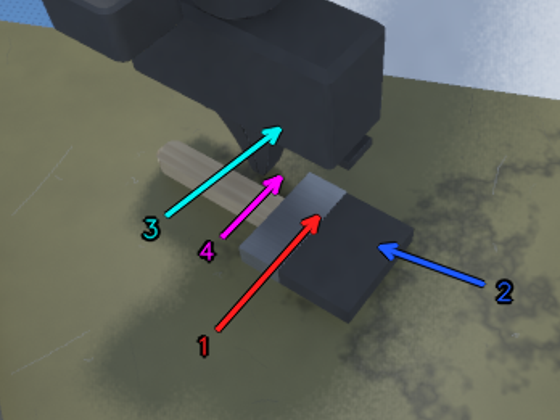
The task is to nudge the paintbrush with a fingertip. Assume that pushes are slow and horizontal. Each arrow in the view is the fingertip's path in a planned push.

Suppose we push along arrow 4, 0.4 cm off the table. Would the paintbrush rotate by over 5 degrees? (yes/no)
yes
